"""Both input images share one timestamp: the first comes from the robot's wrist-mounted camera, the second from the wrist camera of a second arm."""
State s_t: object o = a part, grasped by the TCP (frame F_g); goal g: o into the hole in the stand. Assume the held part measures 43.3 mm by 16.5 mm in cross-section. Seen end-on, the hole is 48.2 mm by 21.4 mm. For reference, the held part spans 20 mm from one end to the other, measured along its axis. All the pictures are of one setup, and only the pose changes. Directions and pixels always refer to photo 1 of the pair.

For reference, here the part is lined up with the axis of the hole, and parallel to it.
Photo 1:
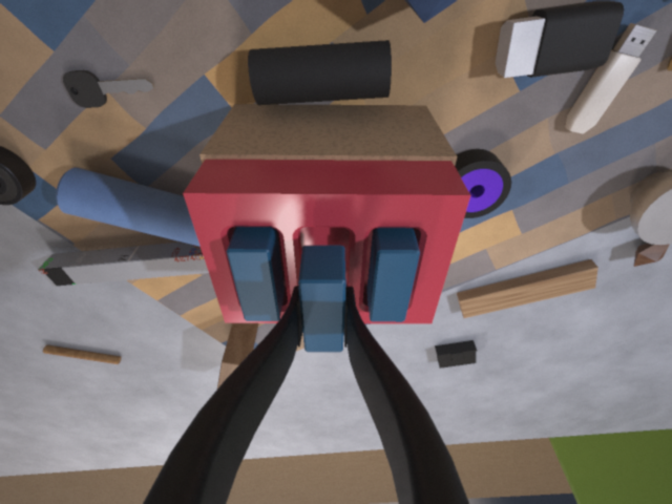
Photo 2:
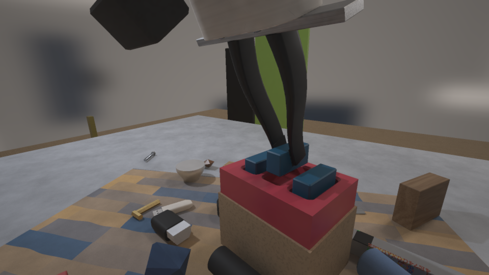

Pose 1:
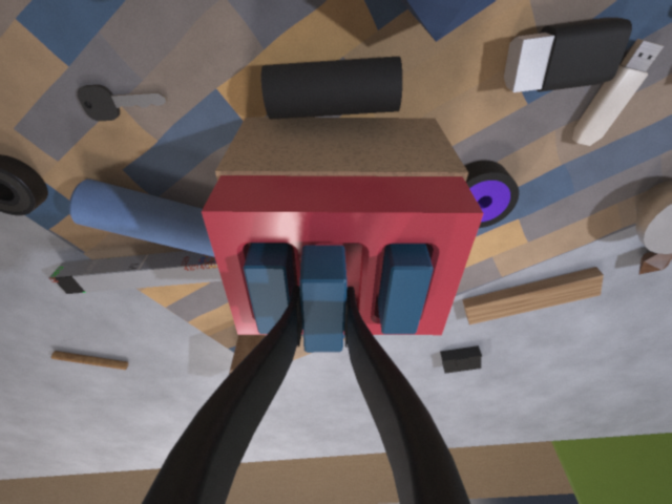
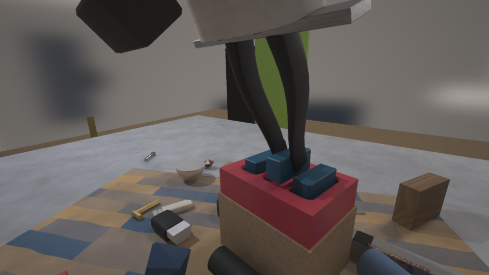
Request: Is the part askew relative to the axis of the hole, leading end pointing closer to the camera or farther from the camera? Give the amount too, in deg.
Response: 0°
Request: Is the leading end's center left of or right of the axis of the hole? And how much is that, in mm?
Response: Left, 6.3 mm
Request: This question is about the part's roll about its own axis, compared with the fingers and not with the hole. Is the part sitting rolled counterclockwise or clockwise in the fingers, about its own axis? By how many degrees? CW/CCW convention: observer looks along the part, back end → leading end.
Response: Clockwise, 1°
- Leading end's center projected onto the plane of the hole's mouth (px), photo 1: [323, 277]
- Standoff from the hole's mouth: 3.3 mm

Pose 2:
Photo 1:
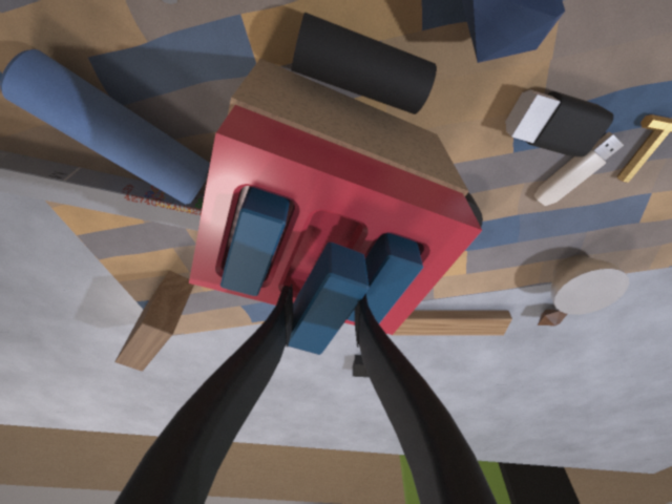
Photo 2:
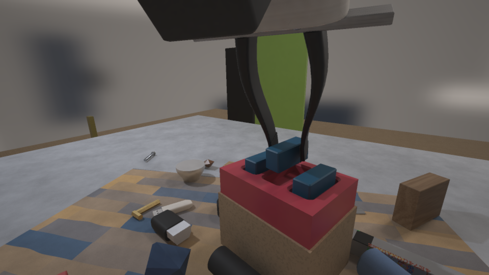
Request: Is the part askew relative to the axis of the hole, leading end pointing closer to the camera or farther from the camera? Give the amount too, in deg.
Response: Farther, 4°
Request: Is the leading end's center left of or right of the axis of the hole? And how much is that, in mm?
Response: Right, 2.4 mm
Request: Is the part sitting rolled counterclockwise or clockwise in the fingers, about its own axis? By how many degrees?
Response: Clockwise, 25°
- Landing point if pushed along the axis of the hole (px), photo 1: [325, 273]
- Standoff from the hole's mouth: 6.4 mm

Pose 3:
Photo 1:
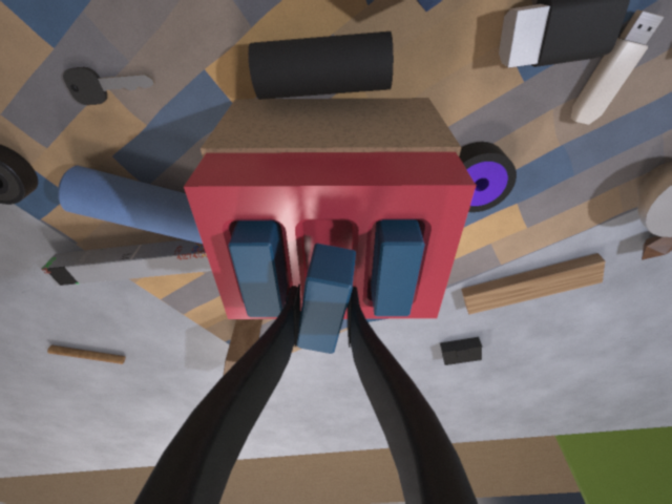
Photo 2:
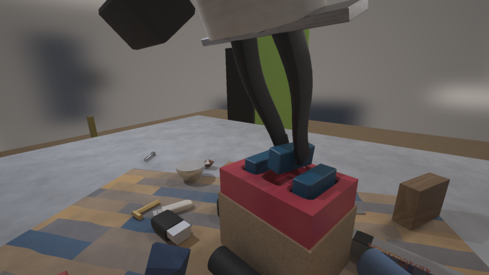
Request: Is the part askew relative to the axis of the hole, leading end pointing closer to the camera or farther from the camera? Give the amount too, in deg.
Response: 0°
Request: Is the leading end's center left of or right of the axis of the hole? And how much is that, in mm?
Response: Right, 0.2 mm
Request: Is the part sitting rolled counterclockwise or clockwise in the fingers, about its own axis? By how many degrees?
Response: Clockwise, 9°
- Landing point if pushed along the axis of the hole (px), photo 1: [328, 273]
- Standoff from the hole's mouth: 5.9 mm

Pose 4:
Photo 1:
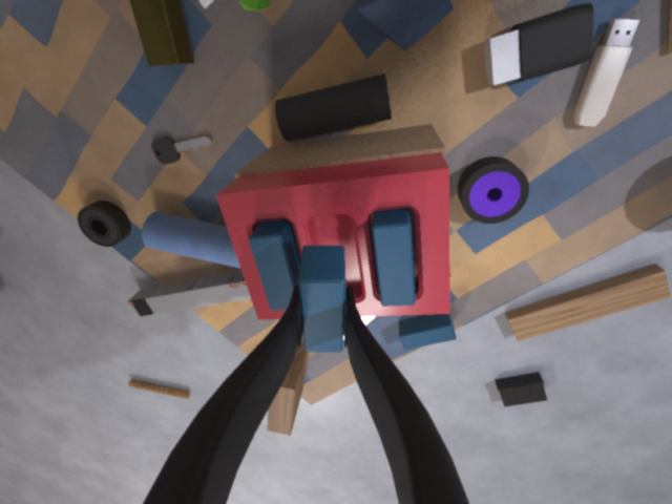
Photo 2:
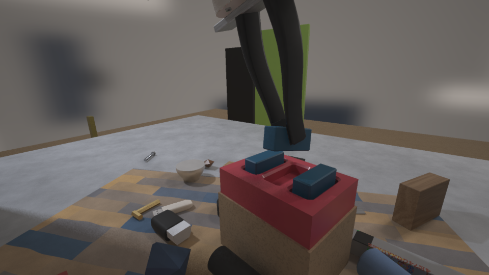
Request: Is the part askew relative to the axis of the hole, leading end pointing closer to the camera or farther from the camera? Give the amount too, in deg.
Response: Closer, 9°
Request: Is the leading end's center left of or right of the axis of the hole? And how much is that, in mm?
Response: Left, 2.3 mm
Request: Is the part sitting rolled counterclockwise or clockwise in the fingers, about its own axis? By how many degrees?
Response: 0°
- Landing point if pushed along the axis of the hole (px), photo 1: [332, 254]
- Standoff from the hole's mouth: 24.3 mm
